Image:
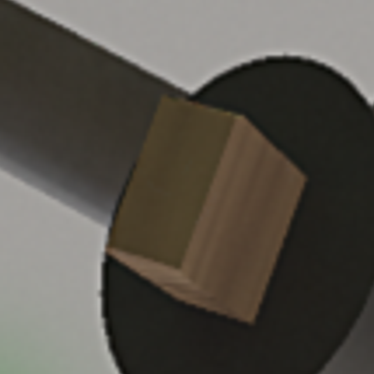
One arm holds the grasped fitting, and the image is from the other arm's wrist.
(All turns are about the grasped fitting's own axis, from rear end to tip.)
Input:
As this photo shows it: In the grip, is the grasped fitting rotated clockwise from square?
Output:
No
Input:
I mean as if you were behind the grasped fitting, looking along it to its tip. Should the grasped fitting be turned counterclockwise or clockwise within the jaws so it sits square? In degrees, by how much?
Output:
Counterclockwise, 19°
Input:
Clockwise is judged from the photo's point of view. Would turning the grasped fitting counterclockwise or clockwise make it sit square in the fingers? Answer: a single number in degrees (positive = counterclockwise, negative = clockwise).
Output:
-19
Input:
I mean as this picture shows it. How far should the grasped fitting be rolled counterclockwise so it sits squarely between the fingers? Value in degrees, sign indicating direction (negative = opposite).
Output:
-19
